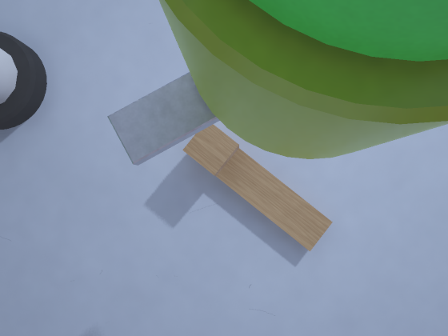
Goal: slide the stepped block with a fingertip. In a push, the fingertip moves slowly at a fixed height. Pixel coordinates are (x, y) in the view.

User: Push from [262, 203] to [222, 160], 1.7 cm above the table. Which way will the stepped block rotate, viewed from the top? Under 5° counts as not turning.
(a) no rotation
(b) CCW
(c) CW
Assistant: a
